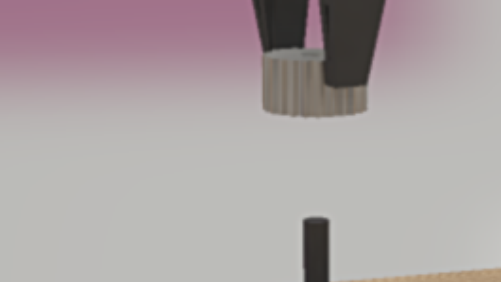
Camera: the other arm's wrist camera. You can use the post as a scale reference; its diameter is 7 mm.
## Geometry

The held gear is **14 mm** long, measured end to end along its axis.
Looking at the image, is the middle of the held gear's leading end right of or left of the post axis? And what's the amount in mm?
0.2 mm left

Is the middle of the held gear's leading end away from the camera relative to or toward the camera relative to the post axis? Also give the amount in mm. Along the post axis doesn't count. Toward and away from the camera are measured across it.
0.2 mm away

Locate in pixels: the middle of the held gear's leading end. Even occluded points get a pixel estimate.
(315, 108)

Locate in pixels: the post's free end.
(316, 219)

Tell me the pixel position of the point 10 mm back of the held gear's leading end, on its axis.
(315, 69)

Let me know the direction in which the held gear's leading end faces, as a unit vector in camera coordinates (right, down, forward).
[0.00, 0.96, 0.29]

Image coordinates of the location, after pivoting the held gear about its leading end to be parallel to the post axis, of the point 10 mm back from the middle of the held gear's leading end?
(315, 69)

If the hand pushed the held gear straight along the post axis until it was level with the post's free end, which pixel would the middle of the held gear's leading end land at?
(315, 219)
